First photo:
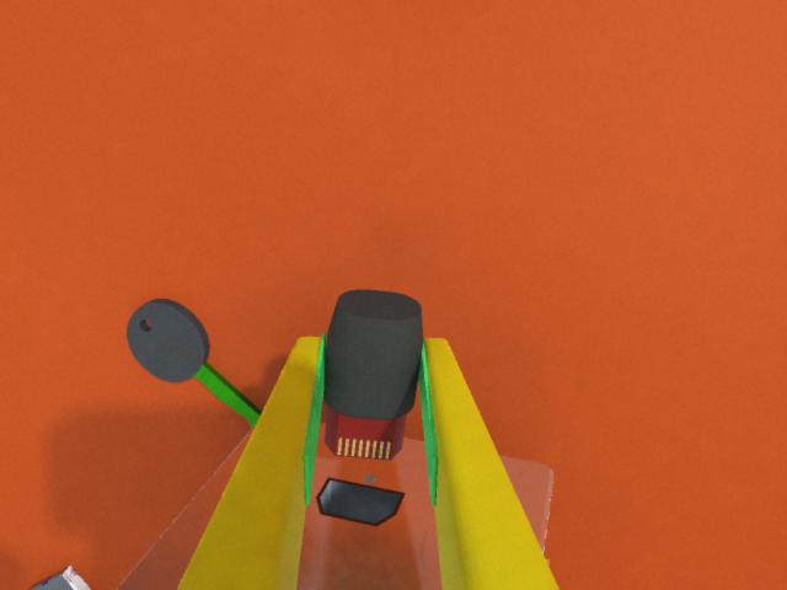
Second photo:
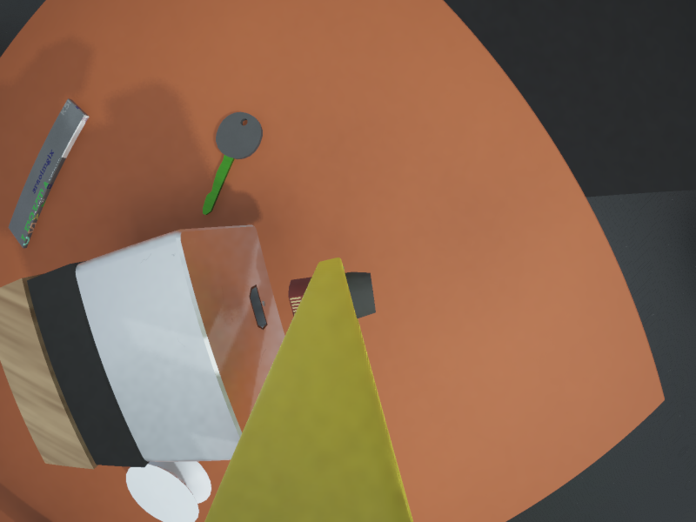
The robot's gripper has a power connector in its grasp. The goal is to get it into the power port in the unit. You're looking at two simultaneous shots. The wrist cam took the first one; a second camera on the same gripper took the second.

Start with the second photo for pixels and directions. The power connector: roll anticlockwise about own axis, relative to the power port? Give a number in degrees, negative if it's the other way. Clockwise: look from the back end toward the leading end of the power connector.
17
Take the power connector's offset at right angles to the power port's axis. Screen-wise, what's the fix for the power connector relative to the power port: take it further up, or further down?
Take it further up on the screen.
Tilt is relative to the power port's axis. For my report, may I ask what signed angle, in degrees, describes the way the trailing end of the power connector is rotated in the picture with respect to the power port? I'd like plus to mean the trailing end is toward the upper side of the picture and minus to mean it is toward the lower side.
-5°
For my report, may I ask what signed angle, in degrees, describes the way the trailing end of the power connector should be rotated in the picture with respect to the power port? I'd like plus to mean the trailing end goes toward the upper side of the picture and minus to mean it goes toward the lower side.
+5°
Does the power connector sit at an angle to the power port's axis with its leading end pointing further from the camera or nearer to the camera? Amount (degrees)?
1° nearer
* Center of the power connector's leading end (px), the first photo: (363, 443)
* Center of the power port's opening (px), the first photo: (357, 502)
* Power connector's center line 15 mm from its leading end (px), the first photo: (371, 371)
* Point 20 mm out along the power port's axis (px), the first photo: (358, 409)
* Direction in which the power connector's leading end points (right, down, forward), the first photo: [-0.11, 0.91, 0.41]
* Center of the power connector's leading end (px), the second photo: (293, 303)
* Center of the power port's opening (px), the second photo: (257, 308)
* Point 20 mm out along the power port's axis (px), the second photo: (311, 296)
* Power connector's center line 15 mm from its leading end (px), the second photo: (335, 297)
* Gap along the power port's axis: 13 mm
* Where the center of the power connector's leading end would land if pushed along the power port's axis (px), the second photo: (258, 310)
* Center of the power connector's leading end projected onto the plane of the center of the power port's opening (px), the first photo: (362, 502)
